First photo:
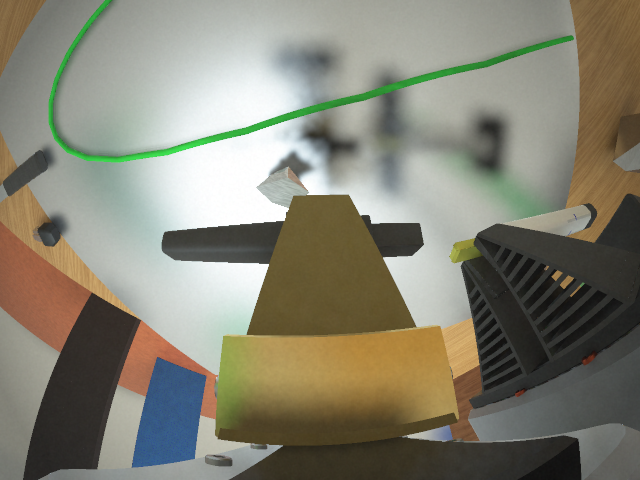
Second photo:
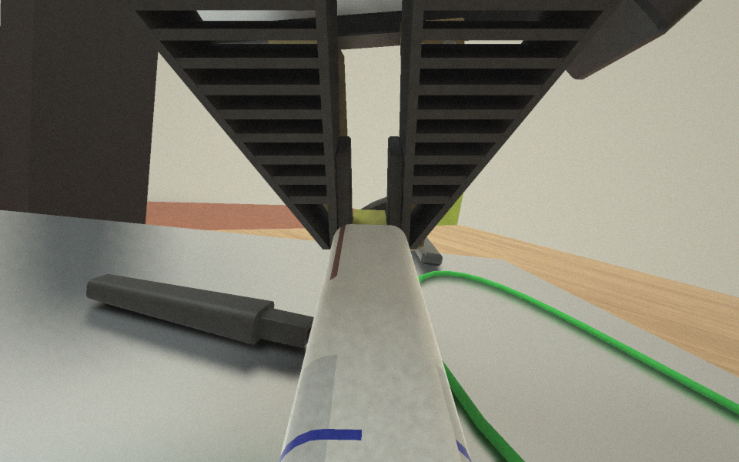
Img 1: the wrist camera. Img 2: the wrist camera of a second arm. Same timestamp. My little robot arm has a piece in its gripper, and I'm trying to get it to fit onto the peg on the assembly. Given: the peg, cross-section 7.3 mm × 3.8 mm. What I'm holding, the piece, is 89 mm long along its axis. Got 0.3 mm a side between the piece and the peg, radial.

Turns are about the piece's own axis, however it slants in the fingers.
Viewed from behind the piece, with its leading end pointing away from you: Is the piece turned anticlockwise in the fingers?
No
